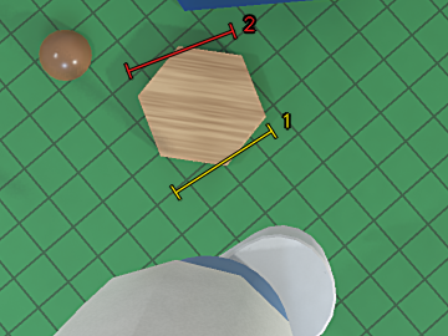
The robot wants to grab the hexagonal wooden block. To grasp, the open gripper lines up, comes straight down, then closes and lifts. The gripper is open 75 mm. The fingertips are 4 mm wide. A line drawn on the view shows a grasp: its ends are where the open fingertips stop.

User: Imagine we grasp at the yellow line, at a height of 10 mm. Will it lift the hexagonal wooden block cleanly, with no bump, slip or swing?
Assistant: No.
